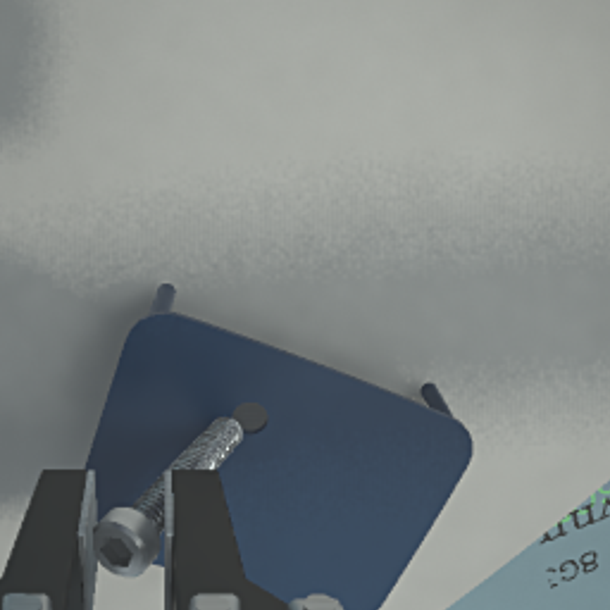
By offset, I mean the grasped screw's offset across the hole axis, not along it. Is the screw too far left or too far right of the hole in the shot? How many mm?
Left, 5.3 mm

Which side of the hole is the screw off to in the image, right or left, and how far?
Left, 5.3 mm

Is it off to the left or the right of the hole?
left

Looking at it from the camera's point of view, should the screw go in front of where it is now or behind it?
front

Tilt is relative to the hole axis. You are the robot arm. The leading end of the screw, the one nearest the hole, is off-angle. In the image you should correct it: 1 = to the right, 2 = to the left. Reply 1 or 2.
2

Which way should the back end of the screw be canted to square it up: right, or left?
It should be canted right.

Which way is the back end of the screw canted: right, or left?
It's canted left.
